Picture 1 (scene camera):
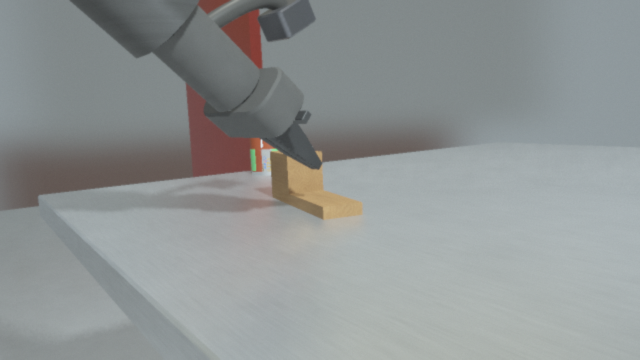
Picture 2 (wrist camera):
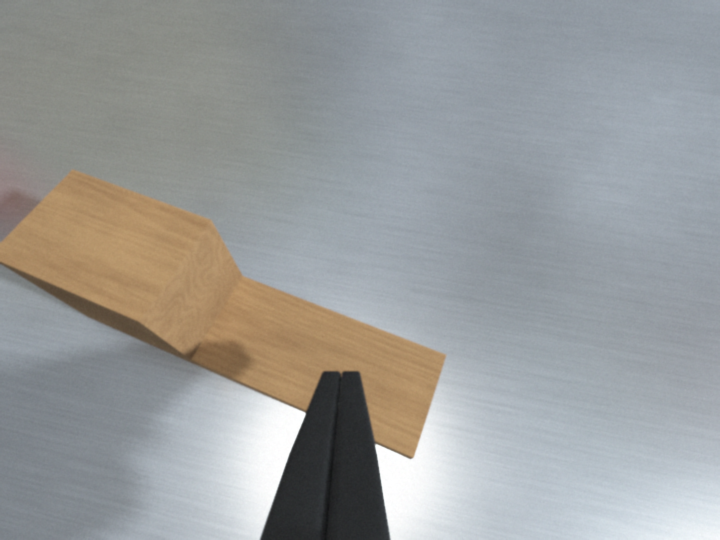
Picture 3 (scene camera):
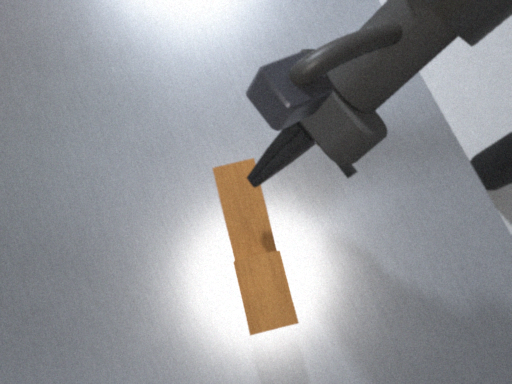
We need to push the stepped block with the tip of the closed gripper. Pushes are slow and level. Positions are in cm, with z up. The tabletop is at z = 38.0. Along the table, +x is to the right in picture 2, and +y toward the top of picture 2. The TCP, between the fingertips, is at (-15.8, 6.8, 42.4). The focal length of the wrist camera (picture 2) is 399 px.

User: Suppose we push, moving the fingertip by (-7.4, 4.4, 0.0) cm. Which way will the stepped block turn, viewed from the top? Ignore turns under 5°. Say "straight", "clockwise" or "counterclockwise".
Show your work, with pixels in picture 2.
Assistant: The push goes from (341, 379) to (125, 248).
In picture 2, it goes mostly left.
The center of mass is at (188, 297). Projected to the push's height, it's at (161, 268).
The push's line passes through the center of mass.
Pushing left, through the center of mass, slides it with almost no turn.
Answer: straight

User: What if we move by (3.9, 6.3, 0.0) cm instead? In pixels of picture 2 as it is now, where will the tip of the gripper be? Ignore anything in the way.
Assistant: (452, 204)

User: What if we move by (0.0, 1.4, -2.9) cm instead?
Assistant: (345, 359)
